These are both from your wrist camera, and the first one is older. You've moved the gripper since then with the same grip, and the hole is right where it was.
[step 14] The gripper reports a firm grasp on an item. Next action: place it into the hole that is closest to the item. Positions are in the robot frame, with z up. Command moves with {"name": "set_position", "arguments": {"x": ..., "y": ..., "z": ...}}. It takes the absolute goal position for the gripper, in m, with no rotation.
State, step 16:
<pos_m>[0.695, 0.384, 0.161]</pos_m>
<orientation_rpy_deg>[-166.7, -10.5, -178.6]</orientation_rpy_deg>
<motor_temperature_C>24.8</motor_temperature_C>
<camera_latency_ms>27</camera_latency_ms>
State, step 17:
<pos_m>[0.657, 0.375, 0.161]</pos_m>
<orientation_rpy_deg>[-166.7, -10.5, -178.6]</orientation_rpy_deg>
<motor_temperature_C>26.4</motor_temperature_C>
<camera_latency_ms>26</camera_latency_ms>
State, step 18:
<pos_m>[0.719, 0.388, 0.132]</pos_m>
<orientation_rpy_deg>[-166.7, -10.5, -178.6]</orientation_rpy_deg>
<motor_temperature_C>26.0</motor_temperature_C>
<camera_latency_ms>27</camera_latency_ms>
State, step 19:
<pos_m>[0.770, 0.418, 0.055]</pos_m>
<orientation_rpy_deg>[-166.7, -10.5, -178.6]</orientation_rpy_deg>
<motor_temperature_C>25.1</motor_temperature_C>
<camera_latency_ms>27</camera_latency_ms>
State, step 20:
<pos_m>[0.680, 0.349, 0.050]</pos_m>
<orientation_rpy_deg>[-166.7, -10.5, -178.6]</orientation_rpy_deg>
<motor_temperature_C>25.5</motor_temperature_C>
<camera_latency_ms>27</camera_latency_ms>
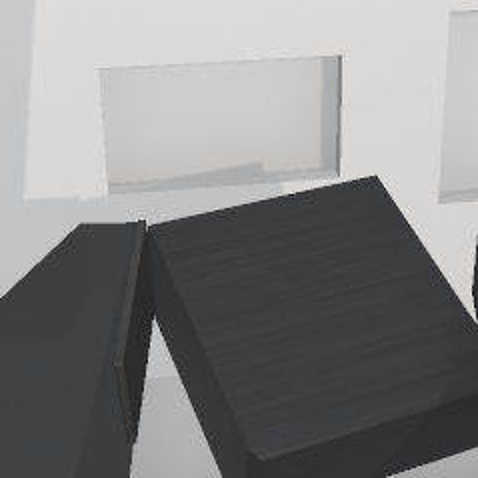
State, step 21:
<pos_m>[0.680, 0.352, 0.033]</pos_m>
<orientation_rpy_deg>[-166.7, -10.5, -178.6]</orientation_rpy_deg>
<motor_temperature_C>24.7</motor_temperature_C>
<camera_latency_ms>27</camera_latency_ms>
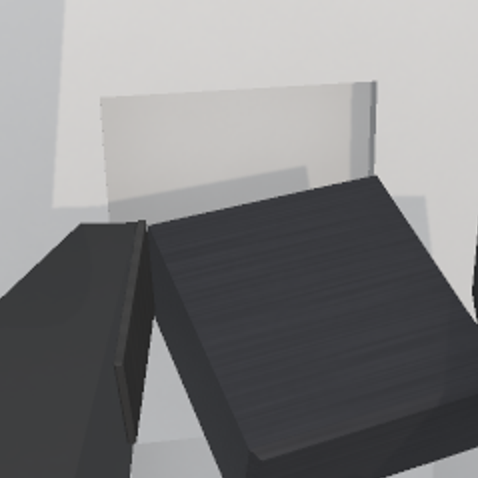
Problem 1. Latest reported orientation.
[-166.7, -10.5, -178.6]
